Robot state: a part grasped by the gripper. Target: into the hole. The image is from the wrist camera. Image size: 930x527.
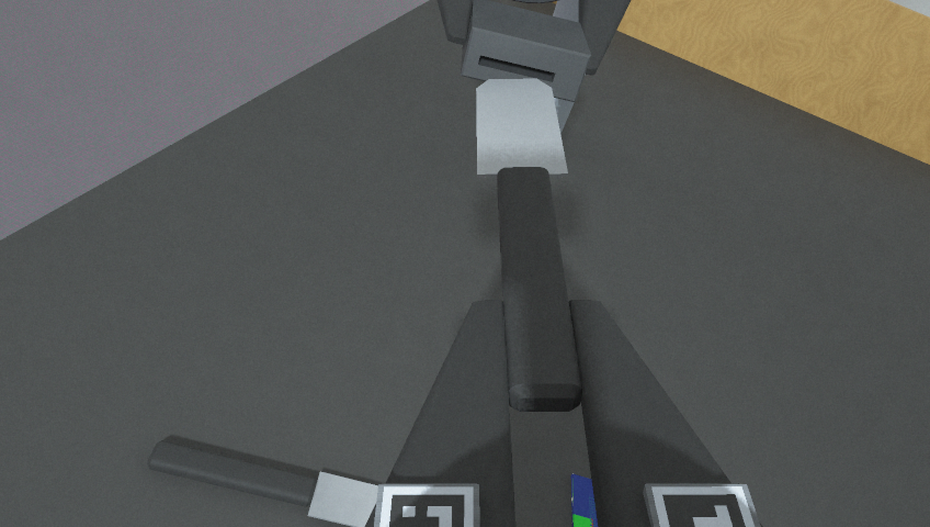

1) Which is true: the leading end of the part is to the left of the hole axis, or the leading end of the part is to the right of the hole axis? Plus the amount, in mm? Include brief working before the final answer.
Tip at x=512, y=79, hole at x=516, y=68
Gap along the axis ≈ 12.1 mm
Pushed straight in, it lands at x=511, y=67
Its miss has a component of 4.8 px to the left
Scale that way ≈ 2.64 px/mm
Offset = 4.8 / 2.64 = 1.8 mm
=> left, 1.8 mm
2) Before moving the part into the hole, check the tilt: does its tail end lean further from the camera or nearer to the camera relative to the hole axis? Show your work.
If it were straight, the part would be seen about 21° from end-on
It's seen about 26° from end-on
Its tail end leans 26 - 21 = 5° further from the camera, so its tip points nearer to the camera
=> further
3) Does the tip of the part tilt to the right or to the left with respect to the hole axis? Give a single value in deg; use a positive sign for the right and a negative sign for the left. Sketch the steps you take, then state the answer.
Tip at x=512, y=79
50 mm back along its center line: x=520, y=151
If it were straight, that would be at x=517, y=139
The difference has a component of 1.2 px to the right
At about 3.23 px/mm, that's 1.2 / 3.23 = 0.4 mm
Its tail end leans asin(0.4 / 50) = 0° that way
=> 0
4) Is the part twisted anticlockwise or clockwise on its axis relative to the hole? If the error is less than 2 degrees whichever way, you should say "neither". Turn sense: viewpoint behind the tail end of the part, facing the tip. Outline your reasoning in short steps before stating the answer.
Across its tip, its midline runs from x=489, y=79 to x=536, y=79
Matched to the hole, that would run from x=490, y=74 to x=535, y=84
So it's rolled about 14° anticlockwise
=> anticlockwise
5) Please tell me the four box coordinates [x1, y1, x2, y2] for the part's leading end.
[489, 78, 536, 80]
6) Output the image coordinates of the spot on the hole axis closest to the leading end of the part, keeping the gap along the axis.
x=518, y=80
